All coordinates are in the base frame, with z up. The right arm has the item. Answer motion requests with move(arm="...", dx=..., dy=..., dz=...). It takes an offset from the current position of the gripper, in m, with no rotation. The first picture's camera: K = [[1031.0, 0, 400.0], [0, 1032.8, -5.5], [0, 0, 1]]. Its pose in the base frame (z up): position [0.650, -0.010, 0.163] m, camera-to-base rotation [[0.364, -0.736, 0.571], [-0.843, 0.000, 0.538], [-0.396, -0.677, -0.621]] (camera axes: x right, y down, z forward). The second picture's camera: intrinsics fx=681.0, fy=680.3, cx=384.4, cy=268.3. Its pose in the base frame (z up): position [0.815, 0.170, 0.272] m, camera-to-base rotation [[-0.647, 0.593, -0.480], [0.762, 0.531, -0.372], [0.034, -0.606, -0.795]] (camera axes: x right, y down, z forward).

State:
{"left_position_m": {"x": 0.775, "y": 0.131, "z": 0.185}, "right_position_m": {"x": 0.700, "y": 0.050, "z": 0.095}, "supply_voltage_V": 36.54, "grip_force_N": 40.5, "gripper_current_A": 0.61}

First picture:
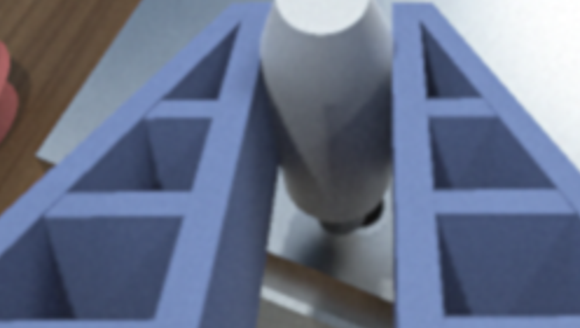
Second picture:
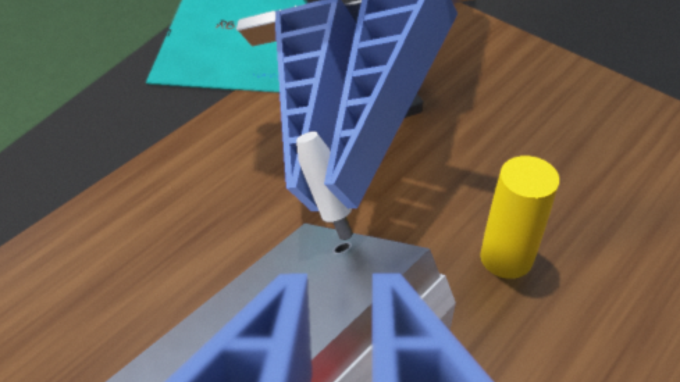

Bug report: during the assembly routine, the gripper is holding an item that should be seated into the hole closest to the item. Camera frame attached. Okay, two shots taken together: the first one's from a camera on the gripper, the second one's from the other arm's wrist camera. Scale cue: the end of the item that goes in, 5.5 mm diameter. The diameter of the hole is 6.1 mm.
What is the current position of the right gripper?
{"x": 0.700, "y": 0.050, "z": 0.095}
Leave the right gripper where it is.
move(arm="right", dx=0.000, dy=0.000, dz=0.000)
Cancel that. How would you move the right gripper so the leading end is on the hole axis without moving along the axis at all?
move(arm="right", dx=0.003, dy=-0.001, dz=0.000)
